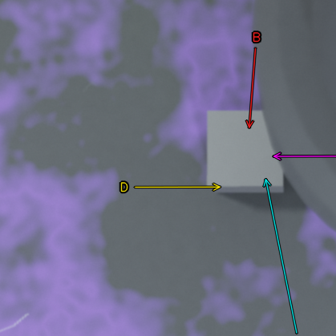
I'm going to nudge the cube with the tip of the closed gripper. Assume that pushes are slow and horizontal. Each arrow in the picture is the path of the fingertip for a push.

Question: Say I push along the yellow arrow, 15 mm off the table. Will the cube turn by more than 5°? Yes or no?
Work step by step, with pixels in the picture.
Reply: The push goes from (134, 187) to (219, 187).
In the picture, it goes mostly right.
The center of mass is at (247, 153).
The push's line passes below the center of mass.
Pushing right, below the center of mass, turns it counterclockwise.
Answer: Yes
